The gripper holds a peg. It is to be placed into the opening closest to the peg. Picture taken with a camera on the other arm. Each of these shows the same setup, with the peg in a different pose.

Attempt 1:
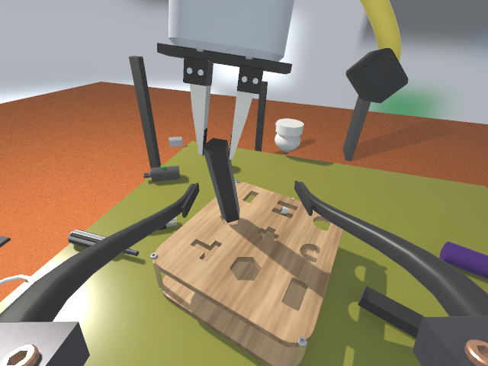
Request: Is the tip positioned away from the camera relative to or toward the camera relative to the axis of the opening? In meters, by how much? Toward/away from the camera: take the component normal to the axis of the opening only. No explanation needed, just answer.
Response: toward, 0.0021 m

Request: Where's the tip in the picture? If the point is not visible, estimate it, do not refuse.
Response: x=231, y=214

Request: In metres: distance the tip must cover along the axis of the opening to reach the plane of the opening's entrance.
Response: 0.0071 m

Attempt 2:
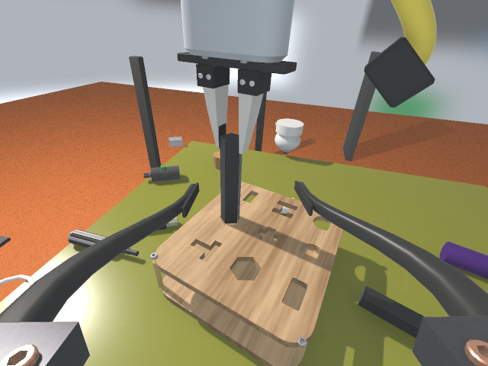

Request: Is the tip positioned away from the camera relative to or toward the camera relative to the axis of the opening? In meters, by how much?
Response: 0.0000 m

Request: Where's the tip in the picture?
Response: x=230, y=218

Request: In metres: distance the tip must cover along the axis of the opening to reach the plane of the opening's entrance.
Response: 0.0004 m

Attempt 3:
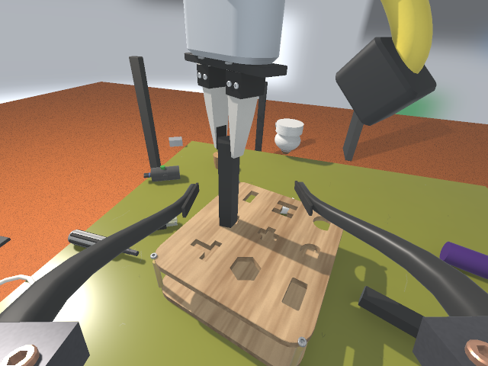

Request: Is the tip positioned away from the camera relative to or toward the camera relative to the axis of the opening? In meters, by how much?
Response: toward, 0.0055 m

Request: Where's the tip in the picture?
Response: x=227, y=221

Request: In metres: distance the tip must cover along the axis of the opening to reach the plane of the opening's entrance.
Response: 0.0001 m

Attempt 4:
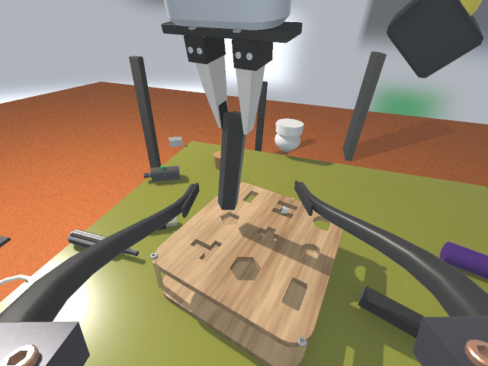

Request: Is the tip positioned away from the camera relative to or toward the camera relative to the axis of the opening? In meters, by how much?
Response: toward, 0.0043 m

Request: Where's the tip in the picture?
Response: x=227, y=204

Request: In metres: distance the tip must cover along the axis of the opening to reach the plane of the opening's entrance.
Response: 0.0238 m

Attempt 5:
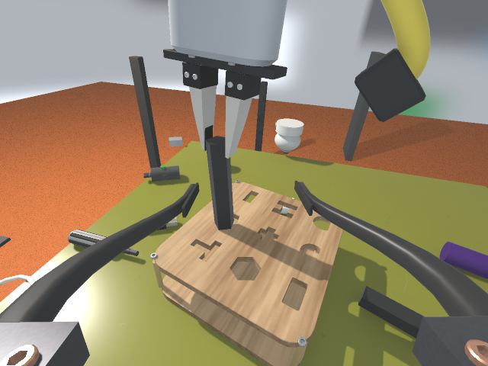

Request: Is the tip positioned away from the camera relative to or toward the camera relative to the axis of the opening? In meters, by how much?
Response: toward, 0.0102 m

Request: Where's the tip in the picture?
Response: x=224, y=223

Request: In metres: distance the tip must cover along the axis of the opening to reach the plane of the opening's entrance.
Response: 0.0009 m

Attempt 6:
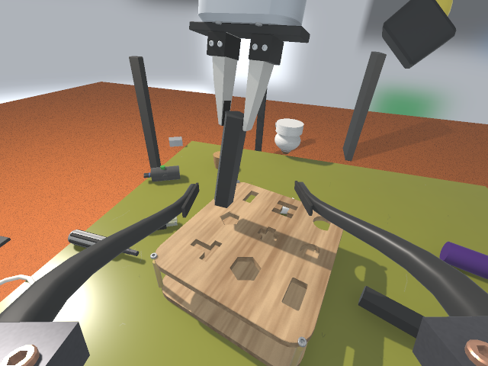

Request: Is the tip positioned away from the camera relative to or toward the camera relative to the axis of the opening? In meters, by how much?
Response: away, 0.0019 m

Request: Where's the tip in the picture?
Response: x=222, y=201

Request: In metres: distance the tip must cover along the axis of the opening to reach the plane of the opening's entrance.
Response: 0.0226 m

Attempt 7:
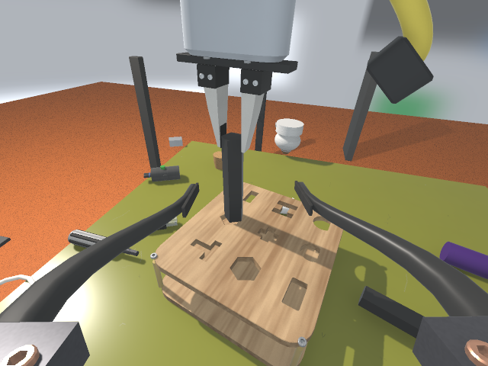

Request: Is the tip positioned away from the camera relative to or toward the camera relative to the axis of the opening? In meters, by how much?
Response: away, 0.0025 m

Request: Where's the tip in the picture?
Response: x=234, y=216

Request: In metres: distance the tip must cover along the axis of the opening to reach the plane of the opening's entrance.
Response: 0.0005 m

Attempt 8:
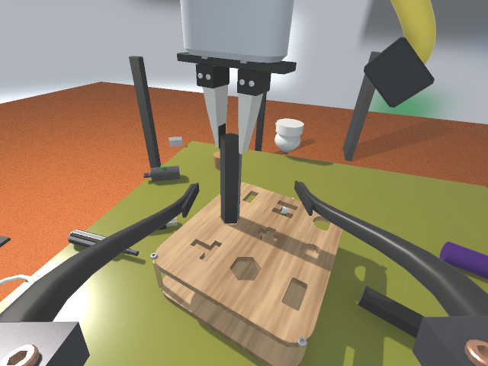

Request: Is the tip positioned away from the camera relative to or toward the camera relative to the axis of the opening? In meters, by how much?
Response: 0.0000 m

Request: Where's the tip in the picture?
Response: x=230, y=218

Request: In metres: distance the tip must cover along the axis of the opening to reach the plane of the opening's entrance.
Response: 0.0004 m
